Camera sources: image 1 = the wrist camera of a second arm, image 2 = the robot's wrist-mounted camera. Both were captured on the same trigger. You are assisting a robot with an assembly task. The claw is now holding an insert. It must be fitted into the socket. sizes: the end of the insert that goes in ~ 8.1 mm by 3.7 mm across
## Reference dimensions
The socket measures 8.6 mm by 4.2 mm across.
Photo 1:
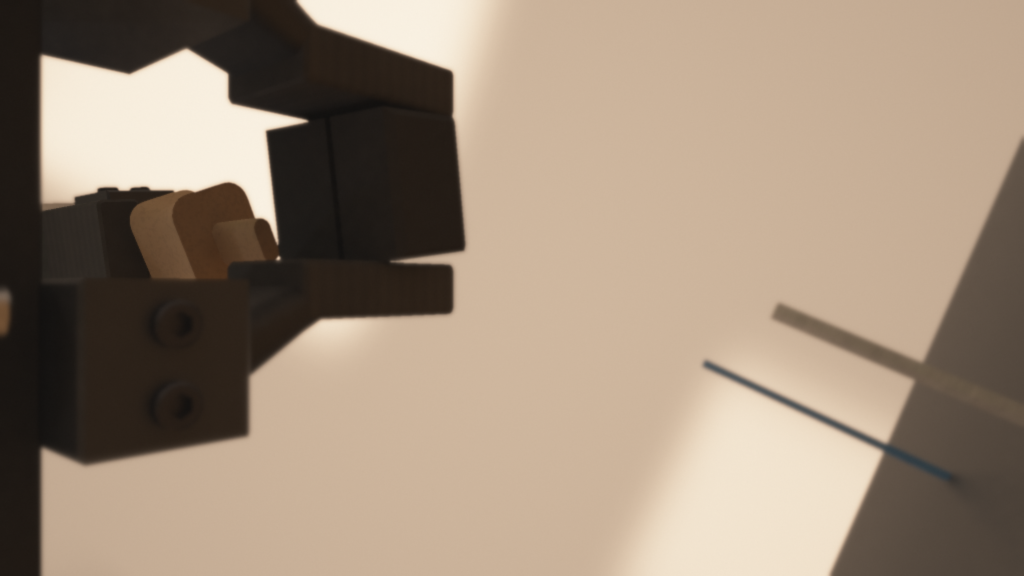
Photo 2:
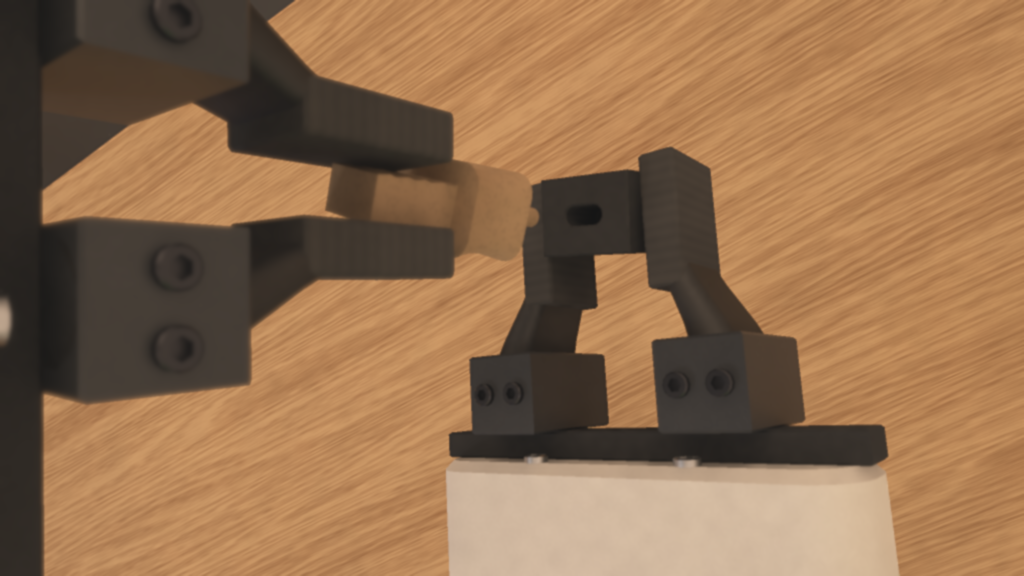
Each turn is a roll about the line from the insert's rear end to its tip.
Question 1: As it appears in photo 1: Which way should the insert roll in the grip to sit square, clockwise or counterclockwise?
Clockwise
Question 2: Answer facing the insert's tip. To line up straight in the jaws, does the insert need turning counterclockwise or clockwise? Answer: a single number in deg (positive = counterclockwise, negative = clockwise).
-16
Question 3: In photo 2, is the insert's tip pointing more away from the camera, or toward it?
Away
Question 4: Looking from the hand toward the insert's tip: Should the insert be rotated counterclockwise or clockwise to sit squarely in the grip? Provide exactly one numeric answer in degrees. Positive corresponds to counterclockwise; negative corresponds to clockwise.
16
